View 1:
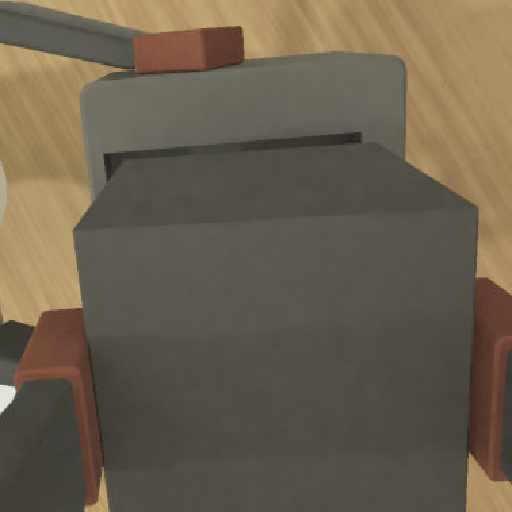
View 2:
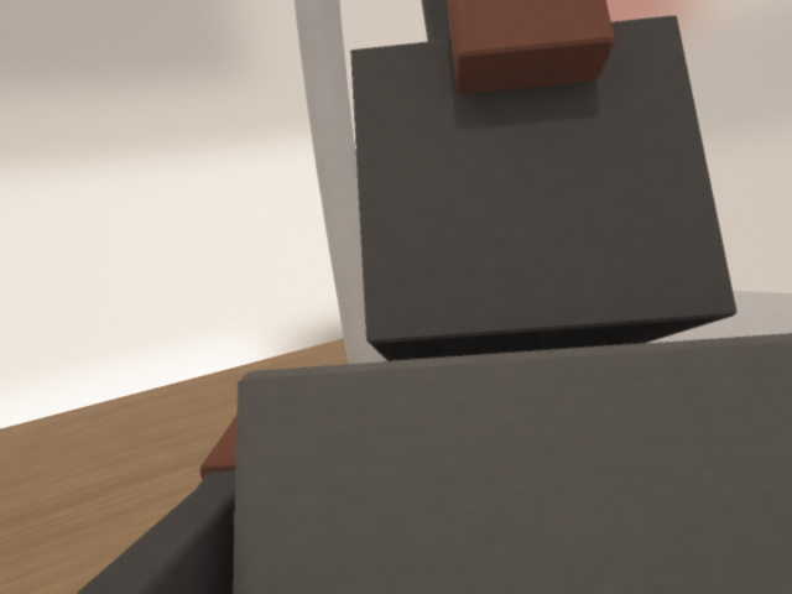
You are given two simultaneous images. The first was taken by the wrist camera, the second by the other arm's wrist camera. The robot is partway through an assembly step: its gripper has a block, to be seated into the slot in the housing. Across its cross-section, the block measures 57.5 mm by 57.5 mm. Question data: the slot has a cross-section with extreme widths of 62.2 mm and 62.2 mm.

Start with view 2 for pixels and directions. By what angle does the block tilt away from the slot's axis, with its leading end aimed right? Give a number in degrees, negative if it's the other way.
0

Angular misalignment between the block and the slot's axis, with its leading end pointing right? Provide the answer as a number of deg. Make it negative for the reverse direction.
0

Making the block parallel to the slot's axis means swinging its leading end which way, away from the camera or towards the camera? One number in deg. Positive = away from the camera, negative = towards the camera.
-3

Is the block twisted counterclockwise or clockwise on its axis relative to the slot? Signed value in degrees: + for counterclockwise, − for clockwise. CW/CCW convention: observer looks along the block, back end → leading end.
0

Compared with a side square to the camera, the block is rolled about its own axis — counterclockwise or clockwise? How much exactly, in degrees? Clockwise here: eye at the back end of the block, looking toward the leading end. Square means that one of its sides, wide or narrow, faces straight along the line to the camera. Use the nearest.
counterclockwise, 9 degrees

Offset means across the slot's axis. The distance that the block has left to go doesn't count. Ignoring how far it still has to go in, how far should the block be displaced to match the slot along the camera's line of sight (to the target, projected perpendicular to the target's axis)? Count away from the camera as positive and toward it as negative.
-2.8 mm

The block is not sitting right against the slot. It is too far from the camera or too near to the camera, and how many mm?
Too far from the camera, by 2.8 mm.
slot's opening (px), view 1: (237, 262)
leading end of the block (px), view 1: (252, 266)
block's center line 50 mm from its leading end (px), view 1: (273, 383)
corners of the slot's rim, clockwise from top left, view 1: (103, 153), (361, 132), (362, 364), (128, 377)
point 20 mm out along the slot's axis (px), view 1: (246, 296)
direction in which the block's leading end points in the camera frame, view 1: [0.11, -0.25, 0.96]
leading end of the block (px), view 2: (520, 349)
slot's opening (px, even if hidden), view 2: (531, 376)
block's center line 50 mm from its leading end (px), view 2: (494, 131)
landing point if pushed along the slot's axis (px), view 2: (523, 378)
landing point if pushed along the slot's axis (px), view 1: (249, 257)
